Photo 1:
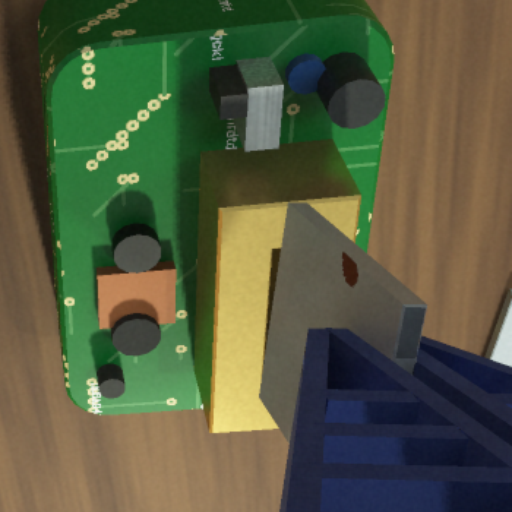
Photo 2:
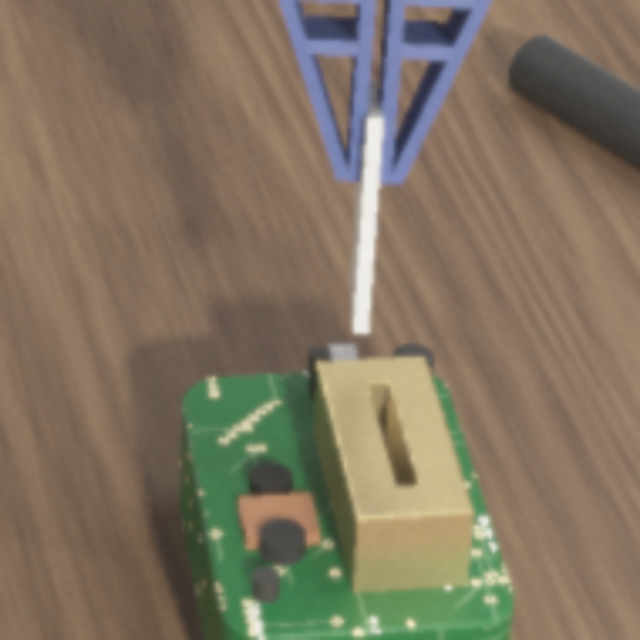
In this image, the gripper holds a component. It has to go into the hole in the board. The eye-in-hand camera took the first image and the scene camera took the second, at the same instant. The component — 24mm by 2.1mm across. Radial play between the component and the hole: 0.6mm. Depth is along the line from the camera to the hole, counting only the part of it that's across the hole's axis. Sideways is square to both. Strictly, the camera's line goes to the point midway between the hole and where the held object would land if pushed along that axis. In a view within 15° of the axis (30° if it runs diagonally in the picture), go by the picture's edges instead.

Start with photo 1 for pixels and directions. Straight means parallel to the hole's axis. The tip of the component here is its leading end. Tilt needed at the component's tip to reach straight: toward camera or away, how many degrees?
Toward, 15°

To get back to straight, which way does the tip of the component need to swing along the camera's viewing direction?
Toward the camera

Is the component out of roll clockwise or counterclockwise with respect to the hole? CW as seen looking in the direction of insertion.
clockwise

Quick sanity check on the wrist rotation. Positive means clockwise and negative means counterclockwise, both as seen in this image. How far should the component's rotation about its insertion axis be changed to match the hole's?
-9°

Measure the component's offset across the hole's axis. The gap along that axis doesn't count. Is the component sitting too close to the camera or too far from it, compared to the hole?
Too close

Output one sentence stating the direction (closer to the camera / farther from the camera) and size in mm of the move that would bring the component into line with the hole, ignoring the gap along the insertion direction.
Move it 14.7 mm farther from the camera.

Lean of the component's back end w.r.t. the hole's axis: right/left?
right
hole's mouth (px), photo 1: (279, 326)
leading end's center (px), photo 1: (281, 302)
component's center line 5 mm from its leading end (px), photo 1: (295, 318)
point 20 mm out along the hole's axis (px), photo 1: (317, 434)
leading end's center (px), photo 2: (358, 309)
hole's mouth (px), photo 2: (392, 433)
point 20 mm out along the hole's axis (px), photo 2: (400, 321)
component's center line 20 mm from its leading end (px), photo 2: (367, 178)
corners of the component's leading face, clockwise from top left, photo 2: (349, 285), (362, 286), (367, 334), (353, 333)
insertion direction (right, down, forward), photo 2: [-0.01, 0.80, 0.60]
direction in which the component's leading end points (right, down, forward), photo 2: [-0.04, 0.94, 0.34]
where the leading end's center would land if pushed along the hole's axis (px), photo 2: (354, 378)
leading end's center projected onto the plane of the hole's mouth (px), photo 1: (258, 239)
